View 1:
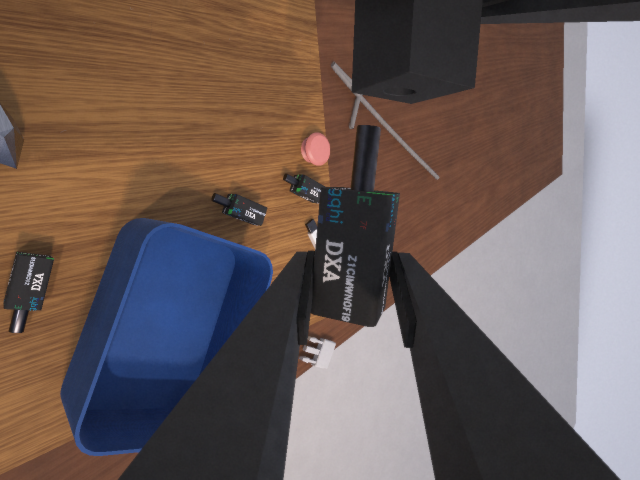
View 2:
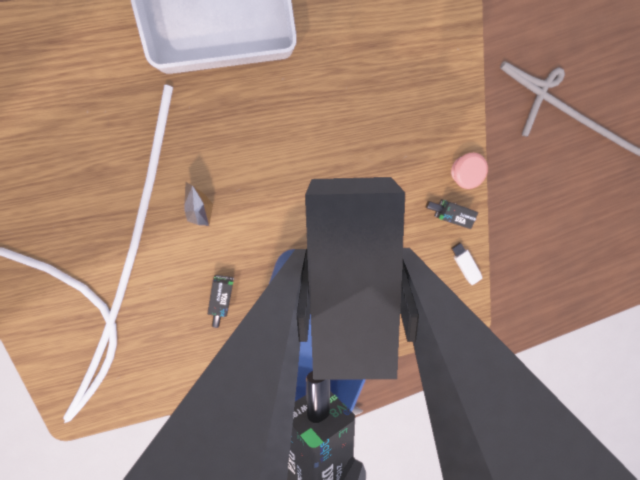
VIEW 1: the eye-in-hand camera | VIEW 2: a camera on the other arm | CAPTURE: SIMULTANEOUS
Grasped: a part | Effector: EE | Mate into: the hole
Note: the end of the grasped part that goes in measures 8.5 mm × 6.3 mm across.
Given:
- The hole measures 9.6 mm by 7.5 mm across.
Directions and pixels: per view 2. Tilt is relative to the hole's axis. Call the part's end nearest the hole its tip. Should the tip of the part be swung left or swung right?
It should be swung left.
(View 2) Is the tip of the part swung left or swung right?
It's swung right.
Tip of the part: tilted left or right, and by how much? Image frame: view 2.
Right by 2°
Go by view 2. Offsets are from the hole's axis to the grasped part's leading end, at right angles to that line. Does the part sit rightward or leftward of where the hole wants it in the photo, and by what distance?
Leftward, 10.3 mm
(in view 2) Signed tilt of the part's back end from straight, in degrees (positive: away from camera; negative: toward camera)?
+4°
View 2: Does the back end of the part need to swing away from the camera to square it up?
No
